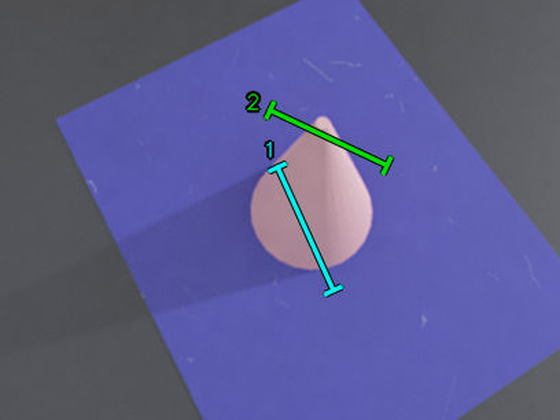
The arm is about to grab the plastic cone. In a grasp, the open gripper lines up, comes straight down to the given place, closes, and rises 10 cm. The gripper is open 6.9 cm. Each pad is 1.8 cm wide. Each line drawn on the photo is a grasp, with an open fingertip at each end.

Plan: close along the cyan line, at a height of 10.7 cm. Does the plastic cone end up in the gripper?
No
